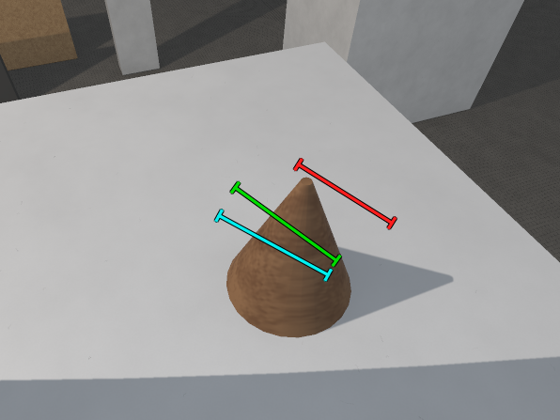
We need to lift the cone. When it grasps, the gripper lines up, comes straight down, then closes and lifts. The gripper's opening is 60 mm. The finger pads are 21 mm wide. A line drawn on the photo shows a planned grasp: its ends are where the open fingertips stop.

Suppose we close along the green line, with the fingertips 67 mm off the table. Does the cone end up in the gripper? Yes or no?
No
